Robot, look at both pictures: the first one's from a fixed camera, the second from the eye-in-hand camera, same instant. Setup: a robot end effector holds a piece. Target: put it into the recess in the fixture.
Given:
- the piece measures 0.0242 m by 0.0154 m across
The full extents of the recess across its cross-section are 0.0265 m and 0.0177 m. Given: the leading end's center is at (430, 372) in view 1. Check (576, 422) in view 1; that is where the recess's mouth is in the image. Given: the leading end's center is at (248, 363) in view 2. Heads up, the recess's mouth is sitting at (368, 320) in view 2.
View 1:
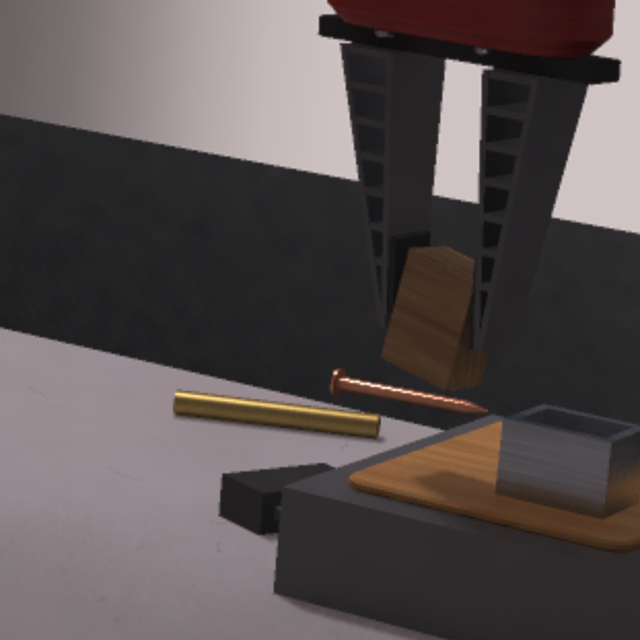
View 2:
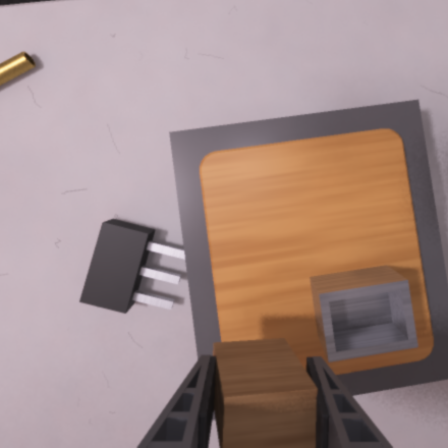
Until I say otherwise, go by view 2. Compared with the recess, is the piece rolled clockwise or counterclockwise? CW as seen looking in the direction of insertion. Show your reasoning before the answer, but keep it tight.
Across its leading end, its midline runs from (212, 366) to (283, 361)
Matched to the recess, that would run from (212, 373) to (283, 354)
So it's rolled about 10° clockwise
So: clockwise
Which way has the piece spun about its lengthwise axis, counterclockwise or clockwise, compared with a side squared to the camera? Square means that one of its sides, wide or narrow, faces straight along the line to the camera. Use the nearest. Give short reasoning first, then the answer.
Across its leading end, its midline runs from (212, 366) to (283, 361)
Square to the camera, that would run from (214, 381) to (281, 347)
So it's rolled about 22° clockwise
So: clockwise
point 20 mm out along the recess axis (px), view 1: (584, 351)
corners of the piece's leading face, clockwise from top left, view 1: (380, 357), (415, 353), (480, 386), (445, 391)
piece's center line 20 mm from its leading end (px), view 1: (448, 304)
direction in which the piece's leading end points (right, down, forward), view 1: [-0.27, 0.93, 0.25]
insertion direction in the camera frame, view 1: [-0.11, 0.98, 0.18]
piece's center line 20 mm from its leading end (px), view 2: (261, 397)
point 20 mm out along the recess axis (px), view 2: (389, 347)
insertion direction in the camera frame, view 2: [-0.05, 0.05, 1.00]
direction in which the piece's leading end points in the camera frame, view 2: [-0.22, 0.08, 0.97]
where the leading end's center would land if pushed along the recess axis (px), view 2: (248, 354)
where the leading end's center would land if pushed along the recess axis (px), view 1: (428, 394)
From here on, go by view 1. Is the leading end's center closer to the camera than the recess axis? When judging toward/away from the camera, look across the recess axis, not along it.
no
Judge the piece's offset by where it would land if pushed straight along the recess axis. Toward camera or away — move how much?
15.5 mm toward the camera.
